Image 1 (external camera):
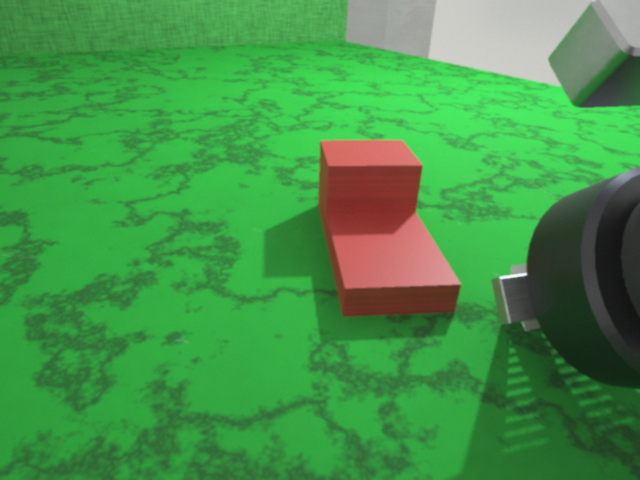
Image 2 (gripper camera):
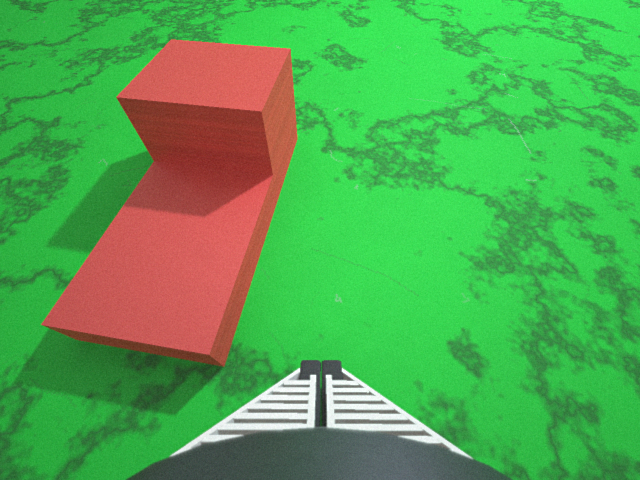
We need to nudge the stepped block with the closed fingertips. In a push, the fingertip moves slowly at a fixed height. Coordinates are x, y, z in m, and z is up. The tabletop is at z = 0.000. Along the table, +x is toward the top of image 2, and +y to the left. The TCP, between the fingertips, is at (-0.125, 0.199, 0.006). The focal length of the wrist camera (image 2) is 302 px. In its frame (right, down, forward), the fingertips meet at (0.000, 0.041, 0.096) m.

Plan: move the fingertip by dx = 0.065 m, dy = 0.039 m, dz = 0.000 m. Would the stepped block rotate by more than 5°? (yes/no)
yes

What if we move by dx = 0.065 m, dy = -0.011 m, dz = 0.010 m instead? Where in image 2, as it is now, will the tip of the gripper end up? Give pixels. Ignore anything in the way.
(347, 196)

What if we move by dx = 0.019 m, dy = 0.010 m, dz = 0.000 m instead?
(292, 313)
